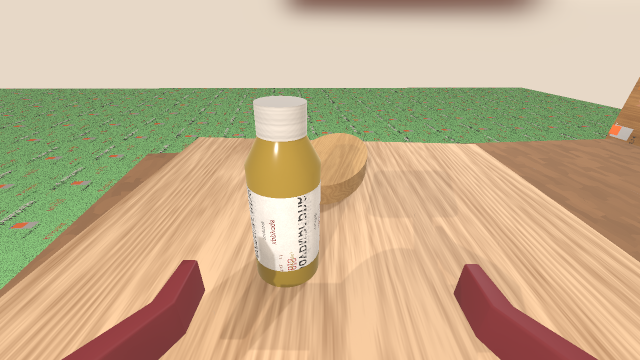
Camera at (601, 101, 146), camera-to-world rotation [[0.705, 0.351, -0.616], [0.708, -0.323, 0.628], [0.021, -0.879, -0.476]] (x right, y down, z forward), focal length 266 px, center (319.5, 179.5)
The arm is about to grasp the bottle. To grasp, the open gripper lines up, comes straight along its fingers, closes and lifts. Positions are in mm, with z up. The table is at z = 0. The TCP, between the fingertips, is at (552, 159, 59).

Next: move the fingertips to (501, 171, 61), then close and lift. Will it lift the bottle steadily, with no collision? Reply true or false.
false
